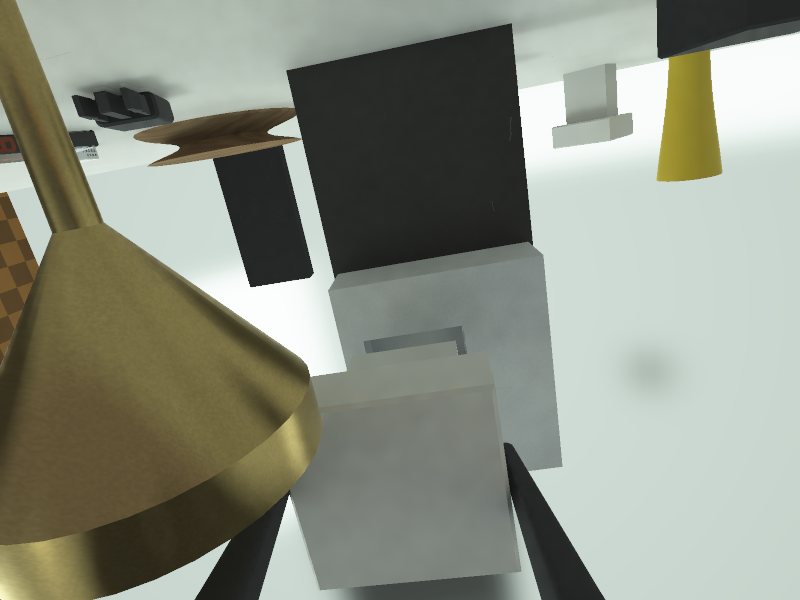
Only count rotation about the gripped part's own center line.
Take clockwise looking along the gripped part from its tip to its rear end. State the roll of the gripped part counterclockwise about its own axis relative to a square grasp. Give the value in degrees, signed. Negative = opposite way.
-11
